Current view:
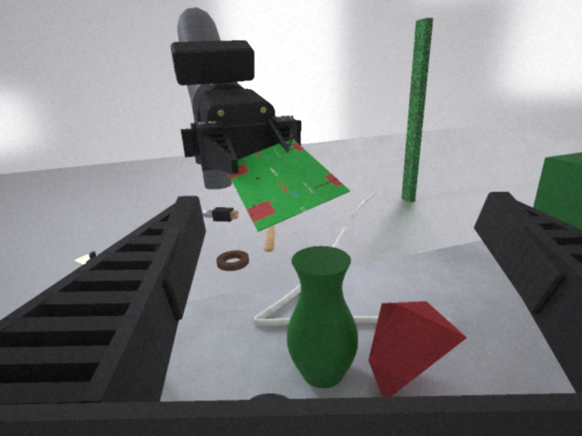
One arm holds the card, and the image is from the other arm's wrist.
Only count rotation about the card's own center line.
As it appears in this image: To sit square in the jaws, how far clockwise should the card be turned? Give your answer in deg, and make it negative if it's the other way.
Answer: 16
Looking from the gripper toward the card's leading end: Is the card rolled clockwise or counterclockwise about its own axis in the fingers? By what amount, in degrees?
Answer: Clockwise, 16°
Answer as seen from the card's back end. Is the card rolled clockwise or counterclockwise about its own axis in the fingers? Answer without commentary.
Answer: Clockwise
